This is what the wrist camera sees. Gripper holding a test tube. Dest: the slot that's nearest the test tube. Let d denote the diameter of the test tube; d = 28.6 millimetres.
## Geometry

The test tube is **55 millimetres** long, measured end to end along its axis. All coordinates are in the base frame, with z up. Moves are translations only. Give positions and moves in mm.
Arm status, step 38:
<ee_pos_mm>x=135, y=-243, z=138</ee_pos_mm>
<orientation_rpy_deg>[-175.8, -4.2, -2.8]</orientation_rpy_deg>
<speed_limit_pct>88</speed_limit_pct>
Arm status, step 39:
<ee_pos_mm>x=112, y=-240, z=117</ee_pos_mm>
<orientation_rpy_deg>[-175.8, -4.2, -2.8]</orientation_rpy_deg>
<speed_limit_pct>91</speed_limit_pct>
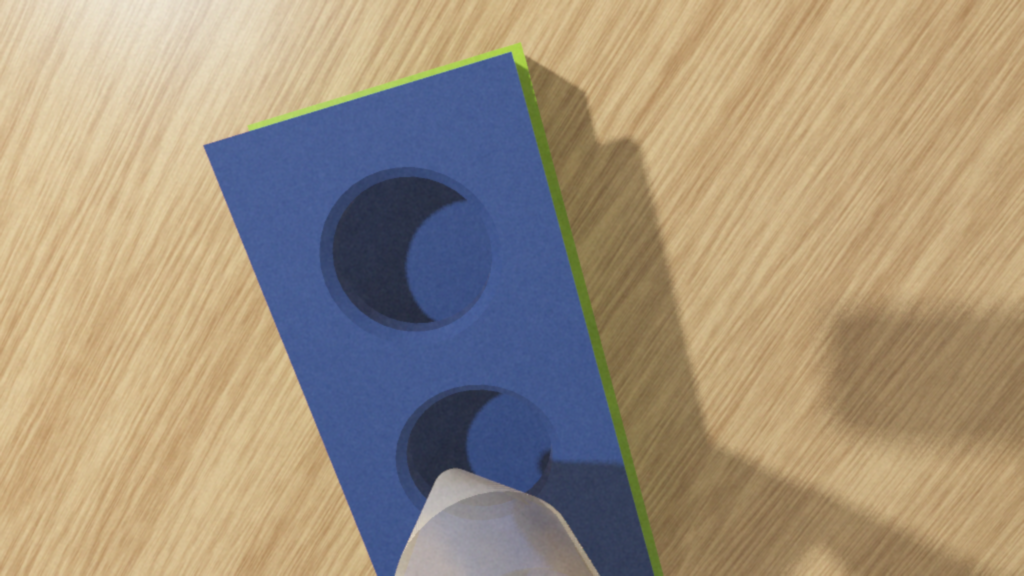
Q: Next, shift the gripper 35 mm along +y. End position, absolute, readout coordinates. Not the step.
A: x=112, y=-205, z=117
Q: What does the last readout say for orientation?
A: [-175.8, -4.2, -2.8]
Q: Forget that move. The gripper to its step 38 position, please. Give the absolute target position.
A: x=135, y=-243, z=138
